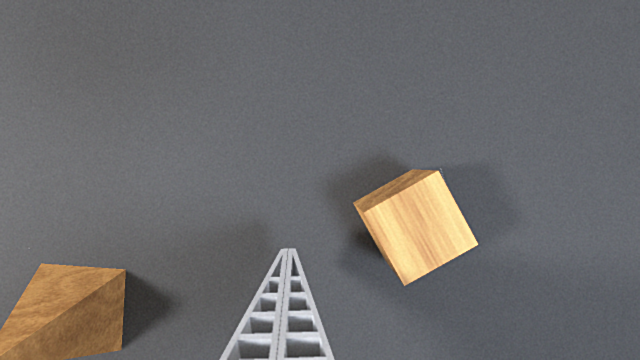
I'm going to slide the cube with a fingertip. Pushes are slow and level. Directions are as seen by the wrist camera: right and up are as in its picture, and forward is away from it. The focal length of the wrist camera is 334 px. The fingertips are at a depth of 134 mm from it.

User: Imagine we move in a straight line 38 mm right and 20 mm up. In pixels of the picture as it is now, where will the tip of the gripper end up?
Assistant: [384, 217]

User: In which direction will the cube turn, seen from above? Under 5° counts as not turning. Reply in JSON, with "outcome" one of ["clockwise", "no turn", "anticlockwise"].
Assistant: {"outcome": "clockwise"}
